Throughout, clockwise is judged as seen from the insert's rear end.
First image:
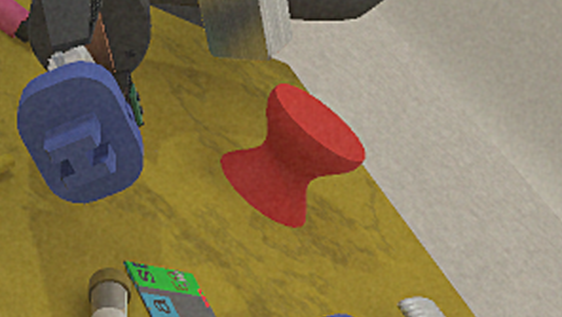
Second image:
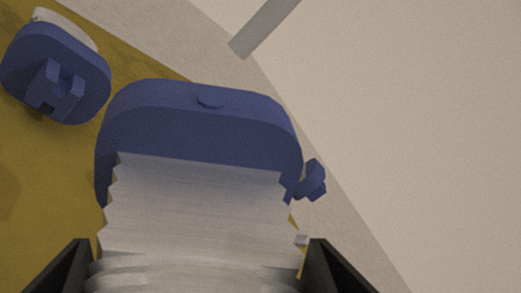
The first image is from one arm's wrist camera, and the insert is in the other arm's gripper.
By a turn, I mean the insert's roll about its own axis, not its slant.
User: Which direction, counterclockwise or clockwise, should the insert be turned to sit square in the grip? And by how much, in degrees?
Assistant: Counterclockwise, 9°
